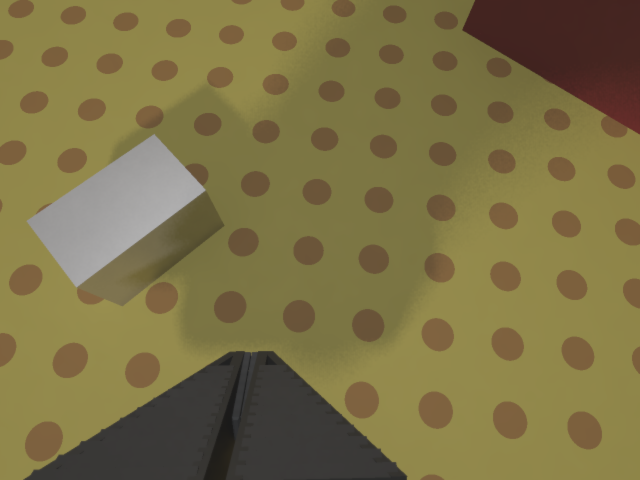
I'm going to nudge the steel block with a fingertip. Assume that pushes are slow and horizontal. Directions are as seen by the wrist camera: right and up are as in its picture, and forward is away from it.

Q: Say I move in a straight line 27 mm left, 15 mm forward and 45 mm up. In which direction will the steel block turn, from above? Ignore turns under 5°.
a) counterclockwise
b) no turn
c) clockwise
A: a
